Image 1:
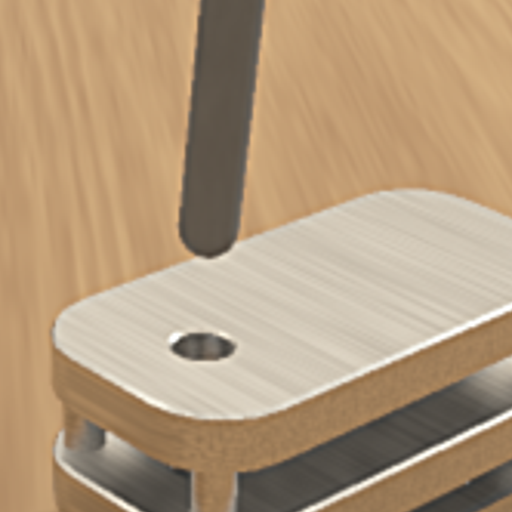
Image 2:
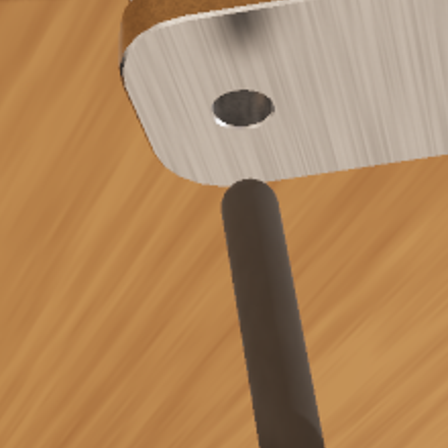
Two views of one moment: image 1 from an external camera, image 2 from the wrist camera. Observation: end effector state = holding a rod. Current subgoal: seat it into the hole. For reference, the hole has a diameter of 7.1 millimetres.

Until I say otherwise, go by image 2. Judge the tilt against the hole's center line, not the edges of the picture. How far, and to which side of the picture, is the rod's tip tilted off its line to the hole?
6° to the left
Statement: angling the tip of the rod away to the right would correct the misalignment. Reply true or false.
true
